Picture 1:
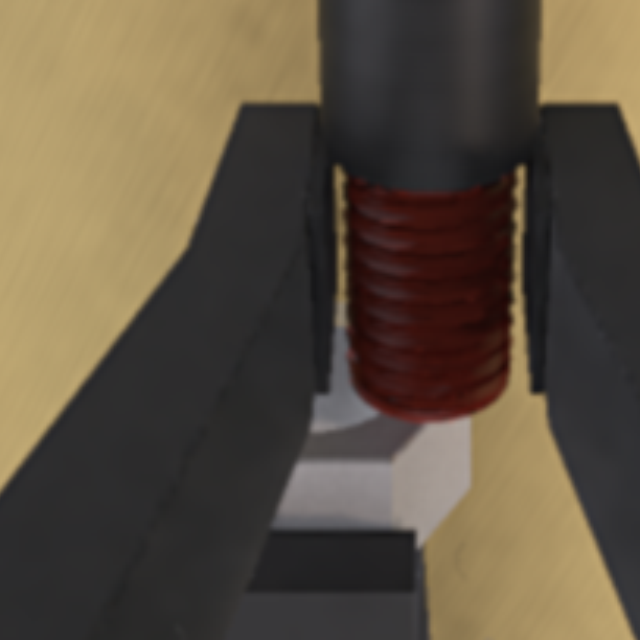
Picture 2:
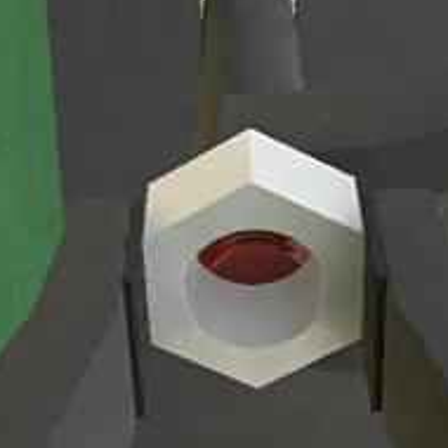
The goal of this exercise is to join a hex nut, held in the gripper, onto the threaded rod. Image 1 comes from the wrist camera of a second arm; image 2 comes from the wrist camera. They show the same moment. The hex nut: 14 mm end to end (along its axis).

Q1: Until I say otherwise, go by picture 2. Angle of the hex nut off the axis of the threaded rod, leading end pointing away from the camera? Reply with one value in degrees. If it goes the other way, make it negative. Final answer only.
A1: 0
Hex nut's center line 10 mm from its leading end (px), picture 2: (254, 273)
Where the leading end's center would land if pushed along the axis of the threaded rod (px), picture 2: (252, 229)
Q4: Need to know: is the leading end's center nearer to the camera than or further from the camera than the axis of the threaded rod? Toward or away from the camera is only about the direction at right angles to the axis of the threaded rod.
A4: Nearer
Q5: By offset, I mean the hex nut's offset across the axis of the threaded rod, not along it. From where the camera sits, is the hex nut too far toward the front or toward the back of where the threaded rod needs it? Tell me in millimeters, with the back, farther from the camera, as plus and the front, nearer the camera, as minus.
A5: -10.8 mm
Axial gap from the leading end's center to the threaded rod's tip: 0.2 mm
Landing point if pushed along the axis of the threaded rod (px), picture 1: (316, 374)
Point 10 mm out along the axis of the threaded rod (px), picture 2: (258, 344)
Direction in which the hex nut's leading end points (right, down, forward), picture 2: [0.01, -0.51, 0.86]
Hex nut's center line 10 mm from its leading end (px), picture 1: (320, 458)
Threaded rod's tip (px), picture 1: (429, 376)
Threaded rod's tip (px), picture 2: (257, 298)
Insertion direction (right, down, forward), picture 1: [0.00, -0.88, -0.47]
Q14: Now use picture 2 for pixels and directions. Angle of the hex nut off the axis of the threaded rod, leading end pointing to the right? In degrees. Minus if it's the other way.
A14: 0
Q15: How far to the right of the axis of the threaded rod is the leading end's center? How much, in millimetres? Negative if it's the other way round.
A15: -0.3
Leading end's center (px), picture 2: (252, 230)
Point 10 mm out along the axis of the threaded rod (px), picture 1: (429, 459)
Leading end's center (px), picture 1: (316, 375)
